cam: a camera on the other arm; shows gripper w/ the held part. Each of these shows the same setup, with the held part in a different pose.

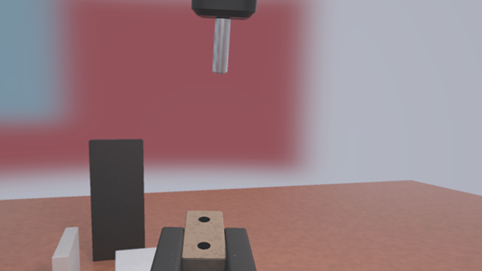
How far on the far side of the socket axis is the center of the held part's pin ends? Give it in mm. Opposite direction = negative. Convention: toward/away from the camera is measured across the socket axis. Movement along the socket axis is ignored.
-3.0

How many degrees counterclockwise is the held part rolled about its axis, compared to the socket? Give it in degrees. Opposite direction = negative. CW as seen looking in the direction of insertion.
-3
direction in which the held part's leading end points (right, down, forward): [-0.05, 0.94, 0.34]
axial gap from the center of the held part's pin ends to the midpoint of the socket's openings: 62.3 mm

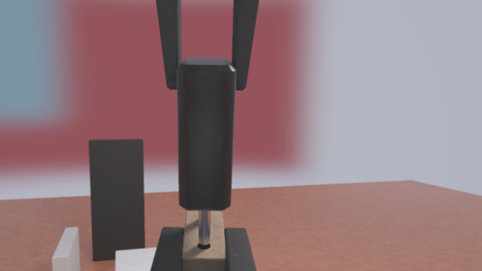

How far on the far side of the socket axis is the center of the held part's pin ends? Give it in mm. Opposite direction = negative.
0.0

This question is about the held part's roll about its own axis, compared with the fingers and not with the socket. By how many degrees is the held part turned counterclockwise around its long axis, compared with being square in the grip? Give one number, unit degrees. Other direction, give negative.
0

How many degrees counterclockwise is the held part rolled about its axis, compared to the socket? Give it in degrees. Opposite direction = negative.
0
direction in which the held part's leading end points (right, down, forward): [-0.01, 0.94, 0.34]
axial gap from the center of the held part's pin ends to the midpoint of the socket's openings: 1.4 mm

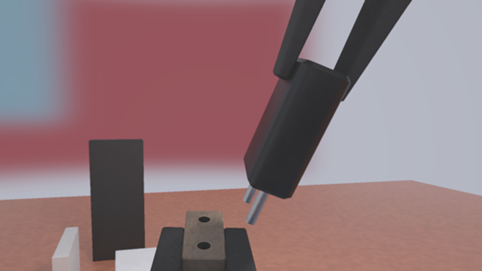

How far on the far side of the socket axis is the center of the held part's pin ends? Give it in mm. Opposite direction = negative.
+12.0

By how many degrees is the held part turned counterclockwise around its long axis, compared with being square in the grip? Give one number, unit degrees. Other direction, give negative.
0

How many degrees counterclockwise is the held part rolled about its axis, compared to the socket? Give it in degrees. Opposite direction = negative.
-3
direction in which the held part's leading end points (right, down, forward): [-0.36, 0.88, 0.30]
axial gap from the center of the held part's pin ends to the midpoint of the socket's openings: 3.3 mm

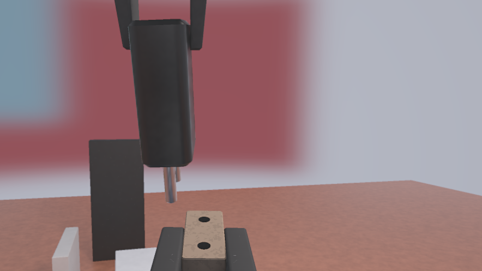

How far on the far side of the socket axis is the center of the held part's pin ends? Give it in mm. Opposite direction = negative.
+8.8

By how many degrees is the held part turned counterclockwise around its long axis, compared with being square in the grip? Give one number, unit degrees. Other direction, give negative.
-3

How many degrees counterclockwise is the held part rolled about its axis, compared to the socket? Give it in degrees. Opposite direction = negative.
-1
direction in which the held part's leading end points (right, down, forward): [0.03, 0.94, 0.34]
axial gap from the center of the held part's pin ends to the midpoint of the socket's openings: 13.8 mm

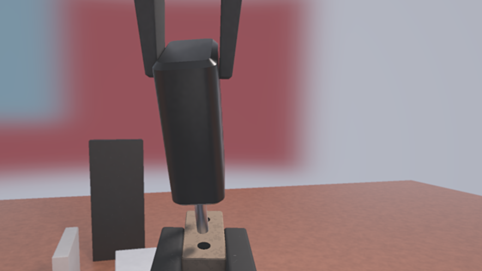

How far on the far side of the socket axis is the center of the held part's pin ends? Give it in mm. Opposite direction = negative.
+1.9

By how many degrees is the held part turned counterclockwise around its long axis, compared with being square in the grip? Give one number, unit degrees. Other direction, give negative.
0

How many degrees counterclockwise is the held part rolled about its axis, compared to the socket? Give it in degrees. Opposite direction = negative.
-3
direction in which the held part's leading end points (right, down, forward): [0.08, 0.87, 0.49]
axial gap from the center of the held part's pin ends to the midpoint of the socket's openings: 6.5 mm

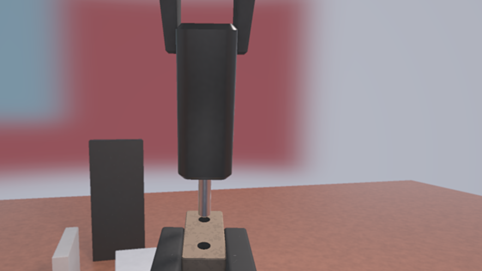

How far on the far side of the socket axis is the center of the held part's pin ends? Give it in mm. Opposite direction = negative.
0.0

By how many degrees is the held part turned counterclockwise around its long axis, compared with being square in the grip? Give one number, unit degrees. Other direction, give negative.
0

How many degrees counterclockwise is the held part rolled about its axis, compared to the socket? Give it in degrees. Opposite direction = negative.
0
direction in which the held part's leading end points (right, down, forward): [-0.01, 0.94, 0.34]
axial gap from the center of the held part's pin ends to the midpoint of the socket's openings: 12.7 mm
